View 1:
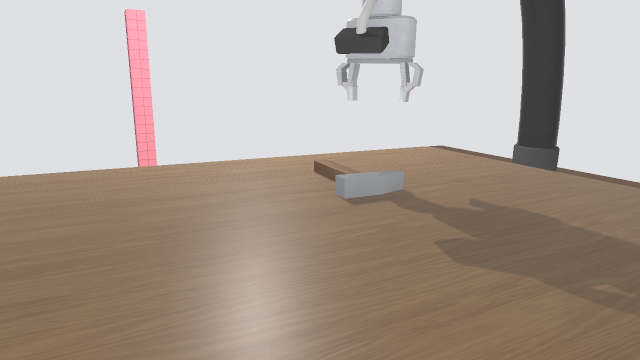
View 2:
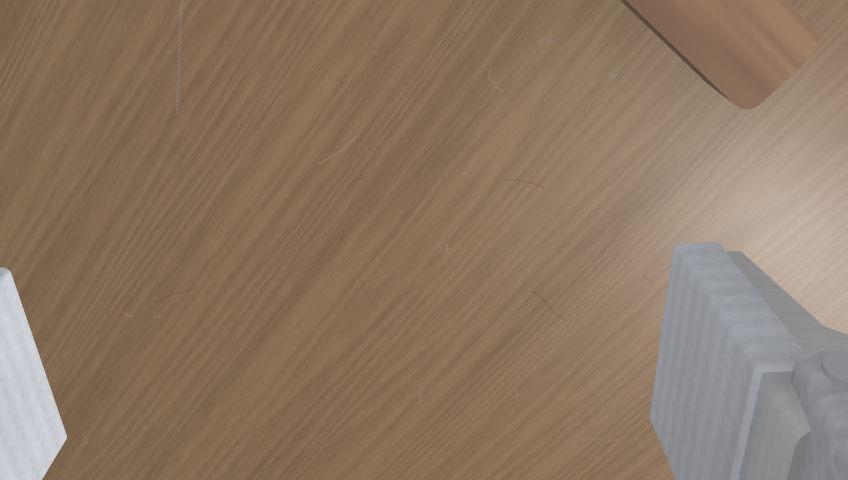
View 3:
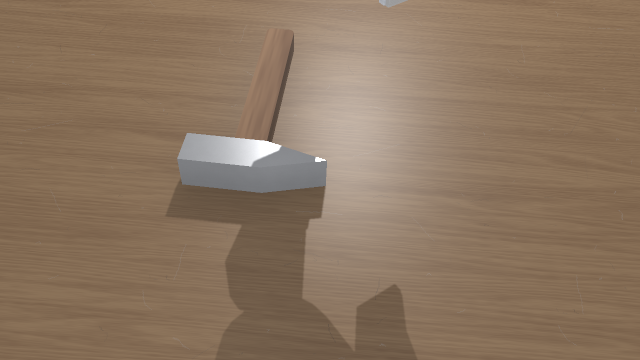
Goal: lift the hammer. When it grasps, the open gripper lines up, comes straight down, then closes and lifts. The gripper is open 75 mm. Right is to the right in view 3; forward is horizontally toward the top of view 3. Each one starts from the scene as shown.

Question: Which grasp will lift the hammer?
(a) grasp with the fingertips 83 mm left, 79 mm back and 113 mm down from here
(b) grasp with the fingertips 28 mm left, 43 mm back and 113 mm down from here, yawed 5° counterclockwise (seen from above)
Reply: (a)

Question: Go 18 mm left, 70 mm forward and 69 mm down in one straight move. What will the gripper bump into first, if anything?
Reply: Nothing

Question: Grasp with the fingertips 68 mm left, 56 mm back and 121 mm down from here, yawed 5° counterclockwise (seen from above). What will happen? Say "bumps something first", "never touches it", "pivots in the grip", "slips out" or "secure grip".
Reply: bumps something first

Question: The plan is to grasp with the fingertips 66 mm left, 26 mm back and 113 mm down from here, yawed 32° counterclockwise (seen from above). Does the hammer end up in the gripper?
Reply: Yes.

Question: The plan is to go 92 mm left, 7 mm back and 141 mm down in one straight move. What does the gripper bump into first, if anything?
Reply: The hammer
